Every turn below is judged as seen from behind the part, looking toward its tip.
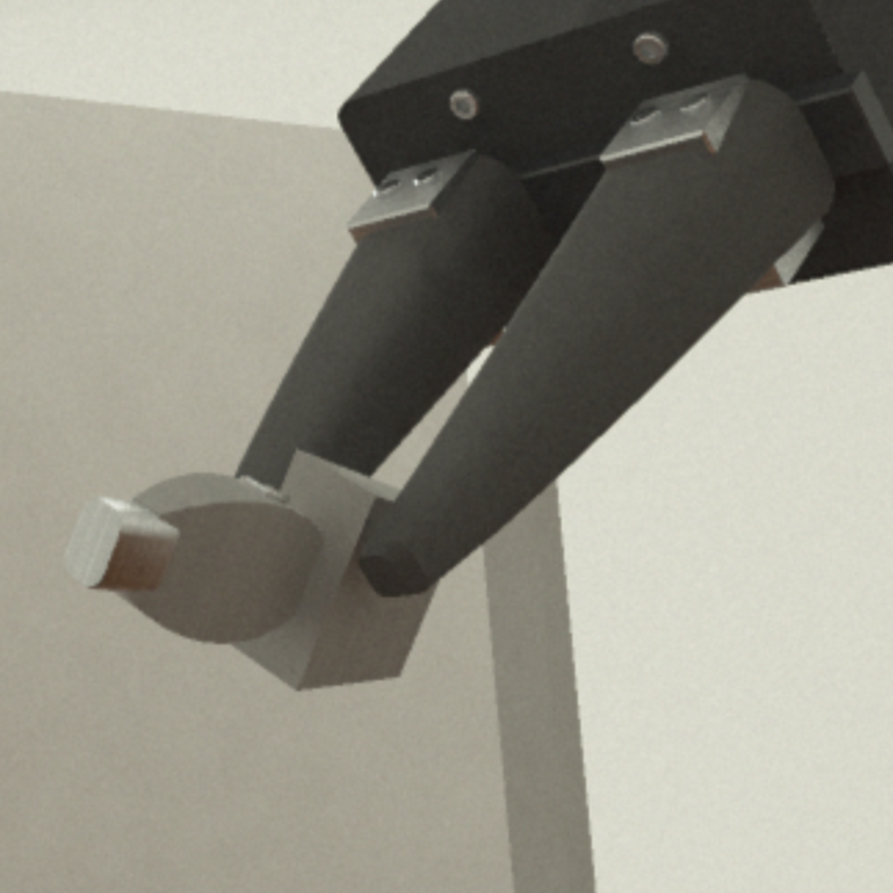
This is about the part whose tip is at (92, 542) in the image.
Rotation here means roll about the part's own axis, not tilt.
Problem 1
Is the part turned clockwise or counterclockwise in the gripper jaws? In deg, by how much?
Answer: counterclockwise, 31°
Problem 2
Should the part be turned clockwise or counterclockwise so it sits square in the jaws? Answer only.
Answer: clockwise
